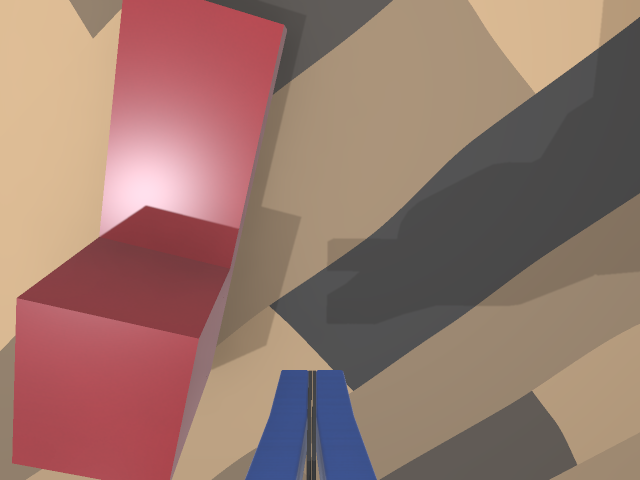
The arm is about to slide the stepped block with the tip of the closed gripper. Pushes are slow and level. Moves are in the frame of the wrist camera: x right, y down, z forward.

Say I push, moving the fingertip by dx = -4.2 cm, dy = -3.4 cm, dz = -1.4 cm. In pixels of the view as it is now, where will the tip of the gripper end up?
(177, 293)

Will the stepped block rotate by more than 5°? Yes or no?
Yes

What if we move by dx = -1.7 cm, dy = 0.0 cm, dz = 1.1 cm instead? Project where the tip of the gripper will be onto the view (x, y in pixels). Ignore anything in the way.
(266, 376)
